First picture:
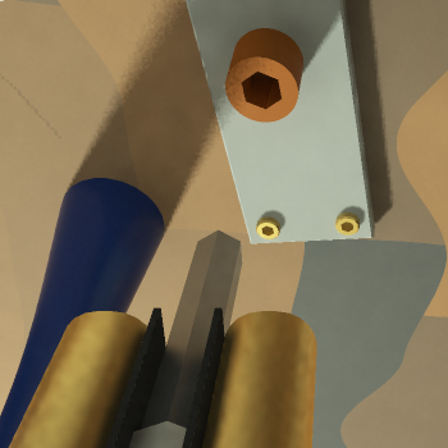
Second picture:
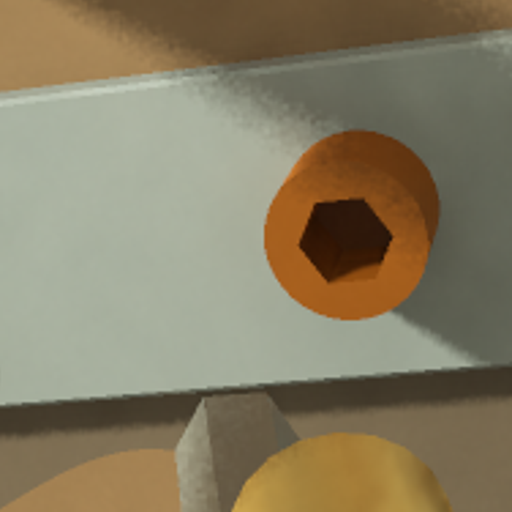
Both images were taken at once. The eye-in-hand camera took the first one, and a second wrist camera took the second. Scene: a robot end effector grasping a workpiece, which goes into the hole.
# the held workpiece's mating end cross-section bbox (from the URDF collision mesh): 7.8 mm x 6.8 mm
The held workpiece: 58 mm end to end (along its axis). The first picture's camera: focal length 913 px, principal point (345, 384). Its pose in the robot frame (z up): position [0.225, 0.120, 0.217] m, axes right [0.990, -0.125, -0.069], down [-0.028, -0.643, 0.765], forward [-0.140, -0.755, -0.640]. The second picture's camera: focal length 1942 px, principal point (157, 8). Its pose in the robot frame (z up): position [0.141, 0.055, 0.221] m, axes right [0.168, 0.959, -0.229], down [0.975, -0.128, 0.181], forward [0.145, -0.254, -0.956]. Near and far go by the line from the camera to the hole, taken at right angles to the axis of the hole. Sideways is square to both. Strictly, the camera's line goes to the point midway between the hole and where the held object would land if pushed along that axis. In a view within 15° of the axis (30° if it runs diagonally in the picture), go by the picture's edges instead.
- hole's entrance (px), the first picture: (261, 90)
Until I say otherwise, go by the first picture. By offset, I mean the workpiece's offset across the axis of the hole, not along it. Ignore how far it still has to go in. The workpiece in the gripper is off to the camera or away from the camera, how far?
Away from the camera, 1 mm.
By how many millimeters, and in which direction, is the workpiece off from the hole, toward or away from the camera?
1 mm away from the camera
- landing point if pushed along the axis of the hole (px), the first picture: (257, 93)
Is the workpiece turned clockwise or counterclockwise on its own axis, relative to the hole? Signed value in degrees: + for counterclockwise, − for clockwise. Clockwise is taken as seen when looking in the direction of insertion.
-7
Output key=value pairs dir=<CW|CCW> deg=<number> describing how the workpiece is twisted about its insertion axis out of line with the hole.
dir=CW deg=7
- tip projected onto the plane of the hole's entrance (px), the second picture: (338, 230)
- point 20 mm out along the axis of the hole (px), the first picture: (247, 154)
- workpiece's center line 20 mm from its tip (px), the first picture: (204, 314)
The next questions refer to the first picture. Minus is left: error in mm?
-1 mm
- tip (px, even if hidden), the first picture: (220, 251)
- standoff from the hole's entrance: 45 mm
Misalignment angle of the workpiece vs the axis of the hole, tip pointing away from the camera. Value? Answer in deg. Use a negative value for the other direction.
16
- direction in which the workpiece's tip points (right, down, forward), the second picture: [-0.04, -0.24, 0.97]
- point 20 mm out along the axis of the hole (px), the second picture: (308, 320)
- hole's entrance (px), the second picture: (345, 241)
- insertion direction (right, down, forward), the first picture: [0.07, -0.77, 0.64]
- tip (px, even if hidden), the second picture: (237, 441)
